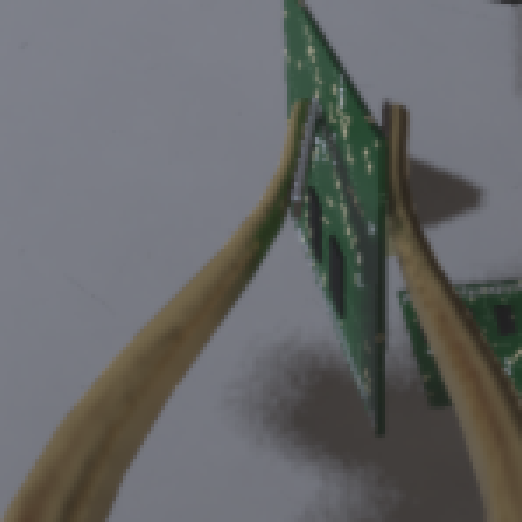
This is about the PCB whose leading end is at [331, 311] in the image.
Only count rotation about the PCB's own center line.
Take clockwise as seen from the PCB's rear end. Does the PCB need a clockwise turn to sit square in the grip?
Yes
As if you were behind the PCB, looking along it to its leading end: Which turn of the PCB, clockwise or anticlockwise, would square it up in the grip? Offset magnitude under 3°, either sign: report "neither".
Clockwise
